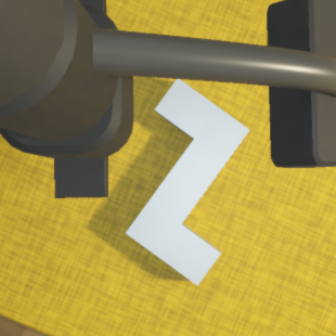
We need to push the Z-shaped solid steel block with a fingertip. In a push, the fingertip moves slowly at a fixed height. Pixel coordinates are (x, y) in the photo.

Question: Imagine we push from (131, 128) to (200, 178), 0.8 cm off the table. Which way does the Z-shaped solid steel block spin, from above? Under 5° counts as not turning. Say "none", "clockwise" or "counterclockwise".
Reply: clockwise
